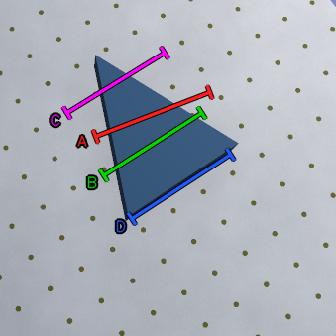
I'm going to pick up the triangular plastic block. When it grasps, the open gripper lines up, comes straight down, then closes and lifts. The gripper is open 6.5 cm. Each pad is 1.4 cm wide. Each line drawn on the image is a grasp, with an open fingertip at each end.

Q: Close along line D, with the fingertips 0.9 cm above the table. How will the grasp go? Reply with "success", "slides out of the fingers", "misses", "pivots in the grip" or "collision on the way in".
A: collision on the way in
